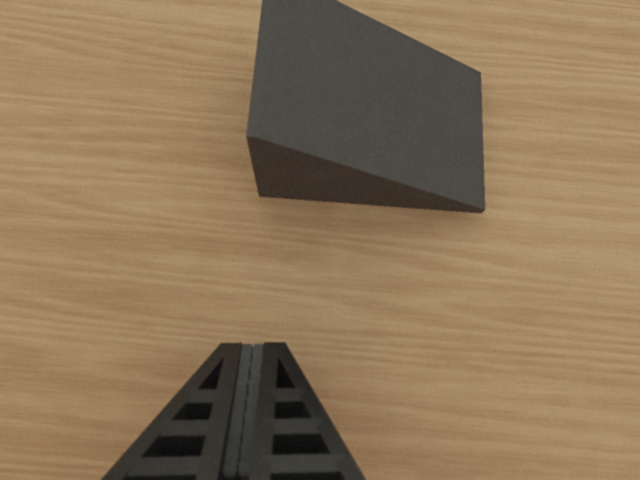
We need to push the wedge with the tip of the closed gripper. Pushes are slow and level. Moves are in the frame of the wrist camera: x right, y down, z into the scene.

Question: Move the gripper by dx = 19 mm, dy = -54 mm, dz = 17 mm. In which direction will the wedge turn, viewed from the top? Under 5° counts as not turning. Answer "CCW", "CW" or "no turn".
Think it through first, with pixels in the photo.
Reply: The push goes from [254, 369] to [337, 145].
In the photo, it goes mostly up.
The center of mass is at [347, 110]. Projected to the push's height, it's at [345, 121].
The push's line passes through the center of mass.
Pushing up, through the center of mass, slides it with almost no turn.
Answer: no turn

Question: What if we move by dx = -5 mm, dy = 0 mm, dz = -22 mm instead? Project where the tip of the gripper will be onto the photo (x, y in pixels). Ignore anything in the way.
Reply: [211, 400]
